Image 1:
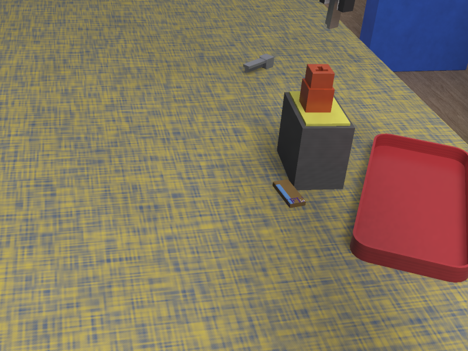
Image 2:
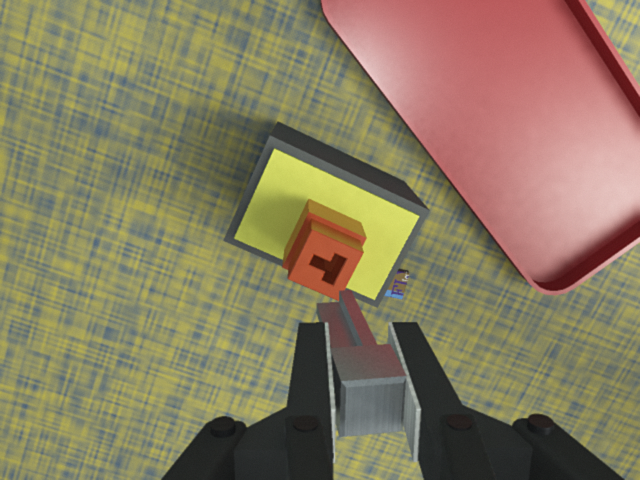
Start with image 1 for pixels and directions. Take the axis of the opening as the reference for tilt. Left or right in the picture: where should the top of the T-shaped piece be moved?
Left

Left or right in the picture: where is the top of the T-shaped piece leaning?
Right

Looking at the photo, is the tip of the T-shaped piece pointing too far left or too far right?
It's pointing too far left.

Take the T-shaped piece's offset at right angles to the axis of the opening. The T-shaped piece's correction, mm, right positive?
-2.0 mm

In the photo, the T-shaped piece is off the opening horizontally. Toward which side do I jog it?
The left side

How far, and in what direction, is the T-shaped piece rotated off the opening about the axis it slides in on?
25 degrees counterclockwise

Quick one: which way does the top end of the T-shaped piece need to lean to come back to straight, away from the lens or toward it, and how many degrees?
Away from the lens, 8°
